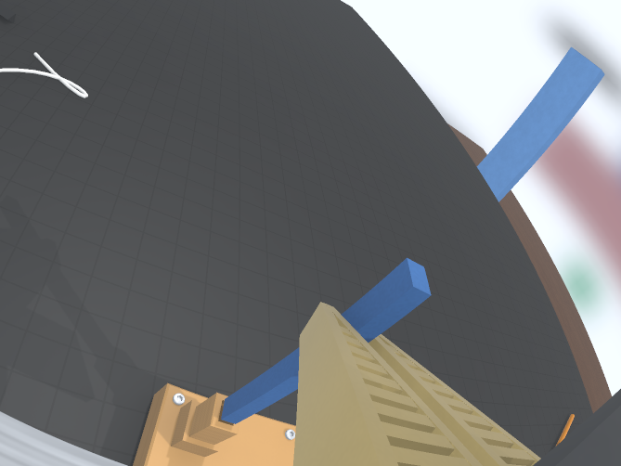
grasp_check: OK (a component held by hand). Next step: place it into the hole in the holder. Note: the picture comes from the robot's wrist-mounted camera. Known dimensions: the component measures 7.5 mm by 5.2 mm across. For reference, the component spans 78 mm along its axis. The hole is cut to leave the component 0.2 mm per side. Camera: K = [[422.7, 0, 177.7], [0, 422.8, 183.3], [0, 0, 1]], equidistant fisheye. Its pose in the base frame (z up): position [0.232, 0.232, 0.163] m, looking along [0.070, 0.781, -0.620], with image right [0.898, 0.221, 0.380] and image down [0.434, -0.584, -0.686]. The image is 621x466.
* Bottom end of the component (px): (230, 411)
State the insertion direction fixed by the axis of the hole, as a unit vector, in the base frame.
[0.00, 0.00, -1.00]
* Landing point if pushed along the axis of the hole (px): (227, 413)
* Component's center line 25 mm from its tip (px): (273, 384)
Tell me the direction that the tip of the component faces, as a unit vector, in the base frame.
[0.00, 0.00, -1.00]
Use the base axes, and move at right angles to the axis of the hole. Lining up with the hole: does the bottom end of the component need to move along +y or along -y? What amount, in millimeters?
0 mm
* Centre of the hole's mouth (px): (227, 412)
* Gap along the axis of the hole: 2 mm
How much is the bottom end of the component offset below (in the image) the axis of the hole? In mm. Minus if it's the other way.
0
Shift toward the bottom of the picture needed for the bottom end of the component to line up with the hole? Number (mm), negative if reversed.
0
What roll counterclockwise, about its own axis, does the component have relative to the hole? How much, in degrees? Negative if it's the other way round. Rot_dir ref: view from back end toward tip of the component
0
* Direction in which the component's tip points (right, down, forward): [-0.38, 0.69, 0.62]
